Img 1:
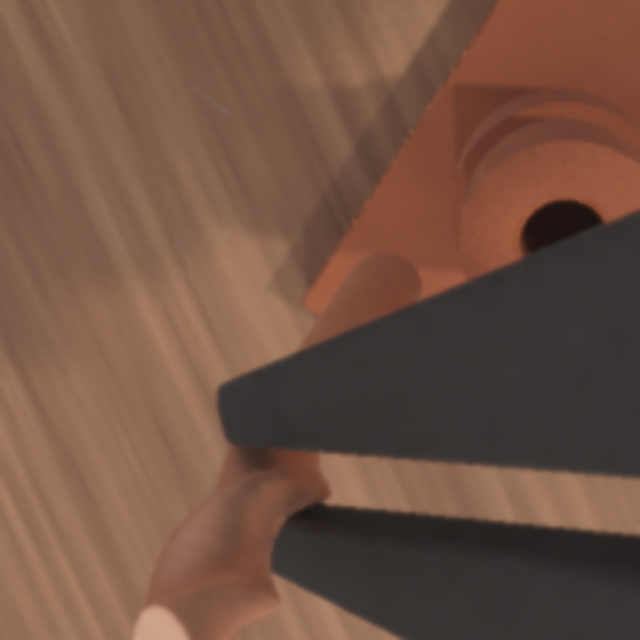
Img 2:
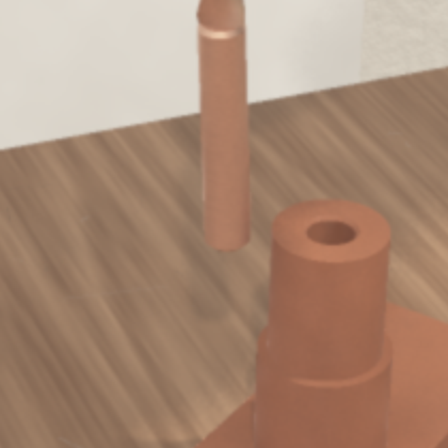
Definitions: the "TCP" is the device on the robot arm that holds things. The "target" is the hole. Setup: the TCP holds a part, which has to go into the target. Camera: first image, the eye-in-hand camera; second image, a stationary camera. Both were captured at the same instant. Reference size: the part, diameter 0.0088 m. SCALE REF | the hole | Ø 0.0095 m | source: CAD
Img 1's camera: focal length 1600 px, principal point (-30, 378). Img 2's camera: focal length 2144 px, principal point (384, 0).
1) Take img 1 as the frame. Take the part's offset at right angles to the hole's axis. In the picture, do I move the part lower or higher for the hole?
Move it higher in the picture.
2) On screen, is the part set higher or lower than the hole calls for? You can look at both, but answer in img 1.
lower
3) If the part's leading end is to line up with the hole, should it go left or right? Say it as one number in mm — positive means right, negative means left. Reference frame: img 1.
19.4
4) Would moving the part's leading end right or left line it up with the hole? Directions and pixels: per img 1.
right
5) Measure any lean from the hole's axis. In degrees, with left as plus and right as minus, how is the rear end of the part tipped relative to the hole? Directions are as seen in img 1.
+3°
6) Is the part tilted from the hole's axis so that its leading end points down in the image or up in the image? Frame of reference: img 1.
up
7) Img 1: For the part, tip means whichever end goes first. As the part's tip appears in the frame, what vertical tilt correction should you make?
Tip tilted down
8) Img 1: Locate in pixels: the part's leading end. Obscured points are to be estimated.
(384, 287)
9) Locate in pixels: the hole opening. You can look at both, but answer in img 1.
(563, 241)
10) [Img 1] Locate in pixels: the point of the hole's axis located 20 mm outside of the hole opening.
(569, 273)
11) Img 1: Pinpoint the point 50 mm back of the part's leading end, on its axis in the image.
(315, 410)
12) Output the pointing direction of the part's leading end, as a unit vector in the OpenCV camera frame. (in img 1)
[0.36, -0.27, 0.89]
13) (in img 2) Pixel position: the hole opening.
(331, 229)
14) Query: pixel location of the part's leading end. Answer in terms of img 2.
(227, 240)
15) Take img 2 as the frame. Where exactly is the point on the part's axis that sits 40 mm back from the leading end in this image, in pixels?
(222, 56)
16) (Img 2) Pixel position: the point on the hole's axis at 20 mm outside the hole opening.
(336, 138)
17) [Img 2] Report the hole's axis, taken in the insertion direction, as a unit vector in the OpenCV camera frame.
[-0.06, 0.90, 0.43]
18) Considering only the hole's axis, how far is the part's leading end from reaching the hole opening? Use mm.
0.4 mm
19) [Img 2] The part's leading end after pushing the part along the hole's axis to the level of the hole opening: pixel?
(227, 242)
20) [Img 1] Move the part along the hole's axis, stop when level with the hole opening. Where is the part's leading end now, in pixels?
(385, 287)
